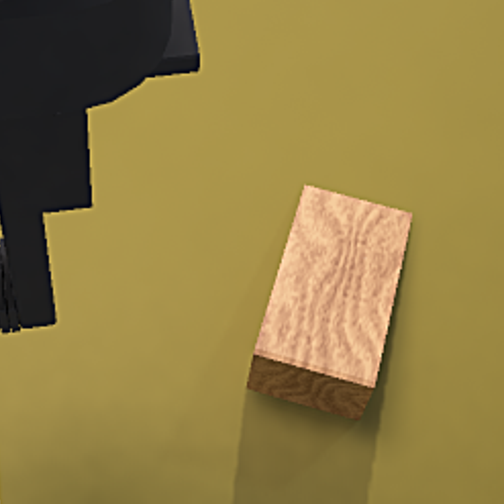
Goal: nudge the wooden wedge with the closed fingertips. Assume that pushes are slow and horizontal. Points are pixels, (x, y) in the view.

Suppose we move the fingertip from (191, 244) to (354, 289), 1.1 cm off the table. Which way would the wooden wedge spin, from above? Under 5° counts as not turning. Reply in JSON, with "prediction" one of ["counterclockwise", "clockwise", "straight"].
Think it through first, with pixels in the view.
In the view, it goes mostly right.
The center of mass is at (326, 316).
The push's line passes above the center of mass.
Pushing right, above the center of mass, turns it clockwise.
Answer: {"prediction": "clockwise"}
